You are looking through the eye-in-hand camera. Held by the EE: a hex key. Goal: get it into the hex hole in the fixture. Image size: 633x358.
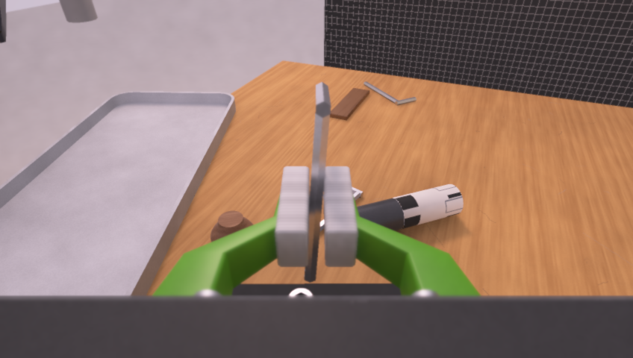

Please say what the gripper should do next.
Swing the hex key's upper end 4.2° left and 8.1° towards the camera, pivoting on its leading end. Shift the hex key 3.2 mm left and 0.5 mm towards the camera. Then push it straight in.

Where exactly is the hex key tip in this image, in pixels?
[309, 278]

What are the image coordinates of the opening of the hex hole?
[300, 298]

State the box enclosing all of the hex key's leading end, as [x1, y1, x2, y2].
[304, 274, 315, 283]

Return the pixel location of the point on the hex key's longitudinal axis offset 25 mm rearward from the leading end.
[314, 214]

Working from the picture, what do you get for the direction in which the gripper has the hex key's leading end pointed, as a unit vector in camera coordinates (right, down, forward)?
[-0.07, 0.89, 0.45]

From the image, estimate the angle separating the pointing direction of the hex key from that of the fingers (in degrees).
98.3

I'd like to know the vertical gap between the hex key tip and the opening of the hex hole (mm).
9.2

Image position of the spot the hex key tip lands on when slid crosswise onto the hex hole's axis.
[300, 280]

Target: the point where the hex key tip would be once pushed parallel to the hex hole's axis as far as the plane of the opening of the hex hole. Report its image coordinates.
[310, 296]
